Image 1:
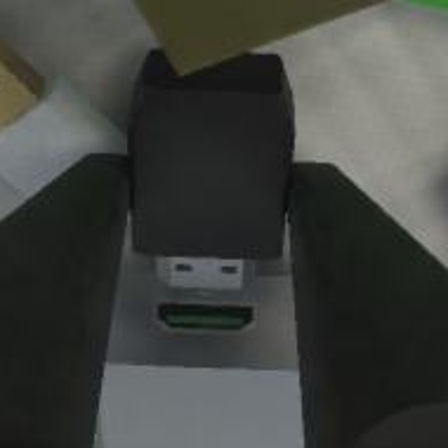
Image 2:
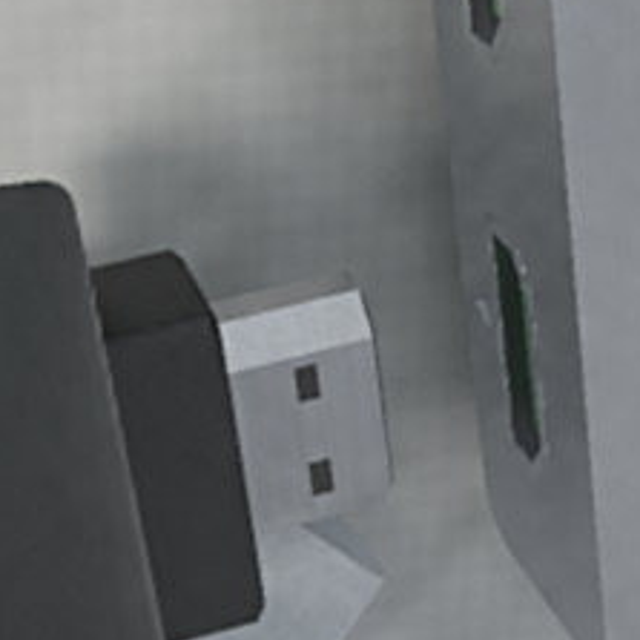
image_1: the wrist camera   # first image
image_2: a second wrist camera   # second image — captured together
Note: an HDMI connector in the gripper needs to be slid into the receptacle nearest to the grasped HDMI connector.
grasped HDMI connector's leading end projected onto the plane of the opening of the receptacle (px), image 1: (205, 317)
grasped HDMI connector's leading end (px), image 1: (206, 277)
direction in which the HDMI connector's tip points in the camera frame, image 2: [0.96, -0.22, 0.15]
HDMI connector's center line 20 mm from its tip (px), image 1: (210, 173)
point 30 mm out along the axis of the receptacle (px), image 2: (16, 483)
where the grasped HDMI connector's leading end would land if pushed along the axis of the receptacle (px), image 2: (519, 356)
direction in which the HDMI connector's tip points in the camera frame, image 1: [-0.06, 0.76, 0.65]
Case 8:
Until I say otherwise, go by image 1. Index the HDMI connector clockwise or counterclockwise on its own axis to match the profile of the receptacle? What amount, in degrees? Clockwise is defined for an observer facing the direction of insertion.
0 degrees
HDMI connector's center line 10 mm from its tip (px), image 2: (206, 436)
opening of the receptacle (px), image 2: (518, 355)
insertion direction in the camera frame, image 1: [-0.06, 0.76, 0.65]
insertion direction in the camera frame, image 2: [0.97, -0.22, 0.15]
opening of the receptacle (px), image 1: (205, 316)
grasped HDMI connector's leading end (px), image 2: (373, 393)
